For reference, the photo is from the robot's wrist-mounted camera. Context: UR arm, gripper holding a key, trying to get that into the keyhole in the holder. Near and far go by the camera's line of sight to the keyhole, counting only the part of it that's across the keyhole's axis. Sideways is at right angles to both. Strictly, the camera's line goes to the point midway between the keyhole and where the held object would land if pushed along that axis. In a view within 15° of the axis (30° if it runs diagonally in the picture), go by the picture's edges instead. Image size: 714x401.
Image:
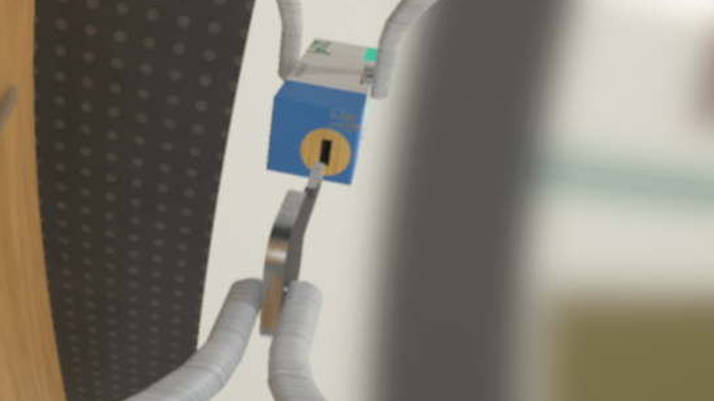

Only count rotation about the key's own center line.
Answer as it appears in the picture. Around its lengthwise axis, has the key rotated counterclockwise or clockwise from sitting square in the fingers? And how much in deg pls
10 deg clockwise
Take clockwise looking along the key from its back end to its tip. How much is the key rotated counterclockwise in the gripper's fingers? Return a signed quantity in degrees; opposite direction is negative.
-10
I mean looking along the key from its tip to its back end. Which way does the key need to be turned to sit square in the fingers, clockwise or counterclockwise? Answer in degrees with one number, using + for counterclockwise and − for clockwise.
-10
